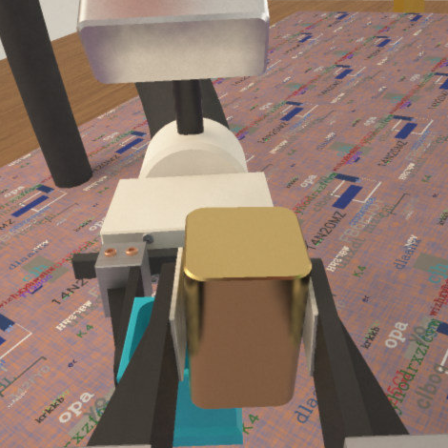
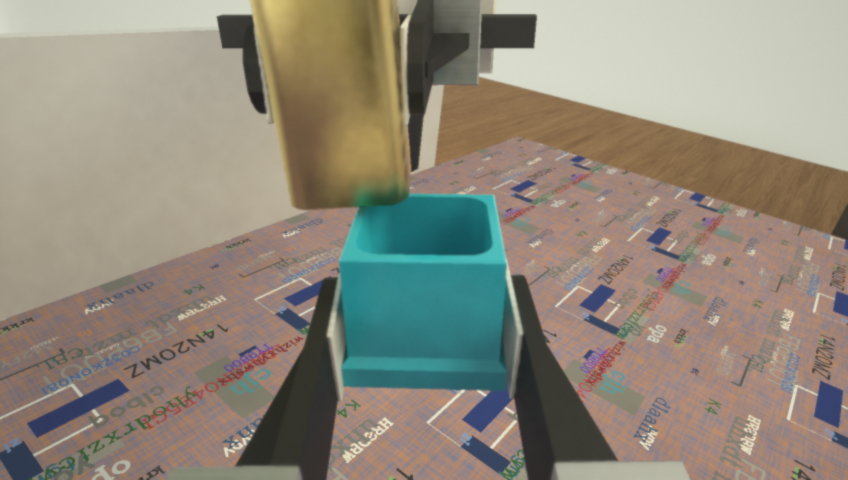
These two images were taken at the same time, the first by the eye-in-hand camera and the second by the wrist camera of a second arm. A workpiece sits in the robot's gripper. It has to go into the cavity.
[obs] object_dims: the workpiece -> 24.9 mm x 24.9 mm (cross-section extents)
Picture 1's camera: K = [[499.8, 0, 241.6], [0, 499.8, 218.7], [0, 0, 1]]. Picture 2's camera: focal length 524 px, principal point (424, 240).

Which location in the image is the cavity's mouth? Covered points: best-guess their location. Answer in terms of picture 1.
(179, 331)

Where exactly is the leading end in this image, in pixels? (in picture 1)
(239, 365)

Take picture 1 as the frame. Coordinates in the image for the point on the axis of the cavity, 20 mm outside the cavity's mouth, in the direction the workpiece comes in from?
(172, 276)

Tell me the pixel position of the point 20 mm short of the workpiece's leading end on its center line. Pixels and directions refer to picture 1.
(242, 307)

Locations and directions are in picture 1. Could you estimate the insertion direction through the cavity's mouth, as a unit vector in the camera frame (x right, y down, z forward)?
[0.03, 0.82, 0.56]

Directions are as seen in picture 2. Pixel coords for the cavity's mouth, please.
(425, 222)

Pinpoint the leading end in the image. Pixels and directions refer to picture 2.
(354, 185)

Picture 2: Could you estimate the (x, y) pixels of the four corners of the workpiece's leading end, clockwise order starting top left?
(311, 169), (409, 163), (407, 204), (289, 211)

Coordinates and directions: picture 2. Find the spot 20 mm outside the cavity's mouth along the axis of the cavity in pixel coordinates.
(425, 124)

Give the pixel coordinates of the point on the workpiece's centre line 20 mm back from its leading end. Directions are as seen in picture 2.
(342, 94)

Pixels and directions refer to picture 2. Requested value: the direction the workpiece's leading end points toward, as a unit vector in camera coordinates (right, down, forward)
[0.06, 0.88, 0.48]

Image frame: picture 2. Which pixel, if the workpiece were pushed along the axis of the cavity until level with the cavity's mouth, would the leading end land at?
(355, 193)

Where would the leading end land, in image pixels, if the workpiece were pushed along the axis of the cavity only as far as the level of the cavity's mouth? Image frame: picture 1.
(240, 370)

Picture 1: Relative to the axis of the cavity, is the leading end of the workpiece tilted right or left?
left

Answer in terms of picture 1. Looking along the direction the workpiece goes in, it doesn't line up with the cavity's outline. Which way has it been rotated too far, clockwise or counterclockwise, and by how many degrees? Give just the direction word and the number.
counterclockwise 3

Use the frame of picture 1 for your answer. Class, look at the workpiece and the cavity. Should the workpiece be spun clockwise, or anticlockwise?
clockwise

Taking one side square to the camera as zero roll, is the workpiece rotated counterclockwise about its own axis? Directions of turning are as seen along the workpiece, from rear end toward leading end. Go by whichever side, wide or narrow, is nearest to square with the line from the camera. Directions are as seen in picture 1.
yes

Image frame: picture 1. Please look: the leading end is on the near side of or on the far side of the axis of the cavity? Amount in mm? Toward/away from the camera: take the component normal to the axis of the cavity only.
near side, 16 mm

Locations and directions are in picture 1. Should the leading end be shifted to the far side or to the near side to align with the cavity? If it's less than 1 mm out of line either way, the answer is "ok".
far side

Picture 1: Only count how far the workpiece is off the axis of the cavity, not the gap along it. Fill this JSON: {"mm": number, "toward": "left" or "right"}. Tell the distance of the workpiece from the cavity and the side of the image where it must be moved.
{"mm": 15, "toward": "left"}

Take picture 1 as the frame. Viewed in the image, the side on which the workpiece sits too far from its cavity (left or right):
Right

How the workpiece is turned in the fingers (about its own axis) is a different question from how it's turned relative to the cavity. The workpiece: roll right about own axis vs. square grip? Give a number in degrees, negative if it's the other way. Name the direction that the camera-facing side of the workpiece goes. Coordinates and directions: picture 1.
3
